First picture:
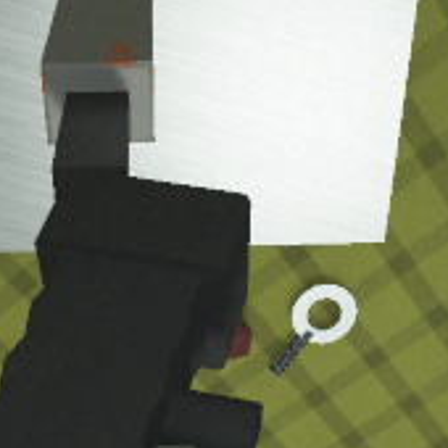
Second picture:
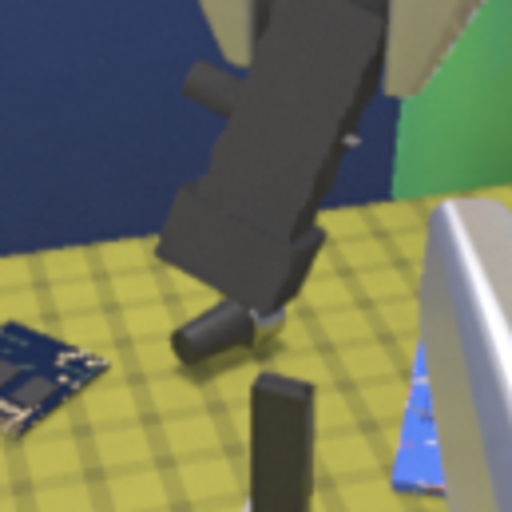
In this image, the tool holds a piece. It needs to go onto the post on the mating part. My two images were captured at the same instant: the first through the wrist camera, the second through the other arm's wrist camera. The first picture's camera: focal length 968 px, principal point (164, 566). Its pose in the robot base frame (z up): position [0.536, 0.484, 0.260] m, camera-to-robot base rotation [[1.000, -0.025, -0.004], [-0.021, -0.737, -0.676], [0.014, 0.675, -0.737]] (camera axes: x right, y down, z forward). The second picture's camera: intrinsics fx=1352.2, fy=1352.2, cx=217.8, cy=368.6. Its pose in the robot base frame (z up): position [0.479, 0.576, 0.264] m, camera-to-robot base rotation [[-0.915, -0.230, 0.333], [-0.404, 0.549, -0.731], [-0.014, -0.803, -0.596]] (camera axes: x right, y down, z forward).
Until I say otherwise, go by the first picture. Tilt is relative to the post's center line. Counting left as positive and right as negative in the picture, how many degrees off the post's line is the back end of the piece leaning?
15°

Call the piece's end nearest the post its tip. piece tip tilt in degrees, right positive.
15

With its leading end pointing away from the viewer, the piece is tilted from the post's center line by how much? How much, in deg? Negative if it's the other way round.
-19

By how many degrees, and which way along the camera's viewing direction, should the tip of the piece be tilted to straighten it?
19° away from the camera

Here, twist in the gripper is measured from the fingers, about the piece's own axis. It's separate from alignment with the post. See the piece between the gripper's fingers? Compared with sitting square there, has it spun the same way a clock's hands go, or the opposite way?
It has spun the opposite way to a clock's hands, by 3°.

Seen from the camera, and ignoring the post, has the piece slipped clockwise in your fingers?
No

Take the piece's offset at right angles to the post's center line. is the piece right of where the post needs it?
yes

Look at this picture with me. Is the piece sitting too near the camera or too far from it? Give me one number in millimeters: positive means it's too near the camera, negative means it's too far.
+2 mm

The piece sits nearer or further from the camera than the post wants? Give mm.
Nearer, 2 mm.
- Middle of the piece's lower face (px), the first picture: (162, 235)
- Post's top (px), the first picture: (89, 186)
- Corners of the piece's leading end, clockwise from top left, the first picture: (68, 164), (252, 192), (248, 300), (84, 272)
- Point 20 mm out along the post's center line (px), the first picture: (80, 273)
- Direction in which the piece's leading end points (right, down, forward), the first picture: [0.27, -0.84, 0.47]
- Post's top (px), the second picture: (283, 380)
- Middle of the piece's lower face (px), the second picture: (227, 275)
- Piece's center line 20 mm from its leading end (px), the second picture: (290, 130)
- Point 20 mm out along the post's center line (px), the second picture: (286, 247)
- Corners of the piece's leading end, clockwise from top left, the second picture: (149, 255), (189, 234), (300, 295), (268, 320)
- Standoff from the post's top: 15 mm
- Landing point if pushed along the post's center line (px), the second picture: (228, 371)
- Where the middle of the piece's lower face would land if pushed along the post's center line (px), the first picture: (160, 175)

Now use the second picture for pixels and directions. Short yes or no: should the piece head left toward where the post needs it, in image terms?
No

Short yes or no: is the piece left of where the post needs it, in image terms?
Yes
